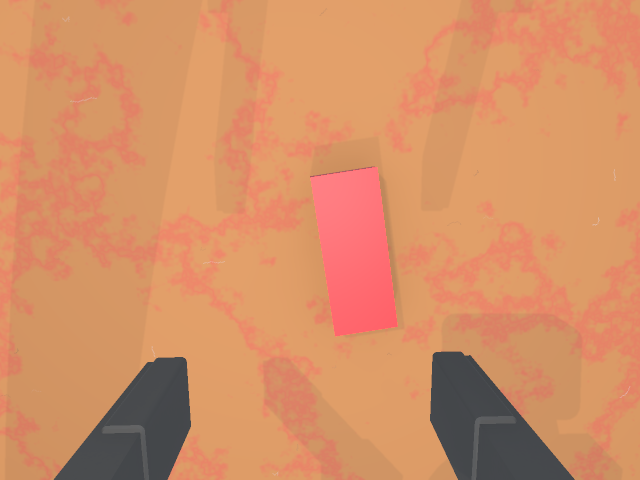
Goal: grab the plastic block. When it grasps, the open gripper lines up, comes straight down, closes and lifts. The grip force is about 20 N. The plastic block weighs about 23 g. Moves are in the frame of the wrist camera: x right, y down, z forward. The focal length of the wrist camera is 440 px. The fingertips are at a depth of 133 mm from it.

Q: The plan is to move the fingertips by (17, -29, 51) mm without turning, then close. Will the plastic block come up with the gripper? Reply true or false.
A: true

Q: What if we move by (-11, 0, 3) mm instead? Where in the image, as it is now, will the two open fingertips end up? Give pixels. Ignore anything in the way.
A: (157, 388) and (393, 383)

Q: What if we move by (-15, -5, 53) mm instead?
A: (190, 338) and (363, 334)

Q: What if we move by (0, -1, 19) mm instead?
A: (205, 370) and (417, 365)
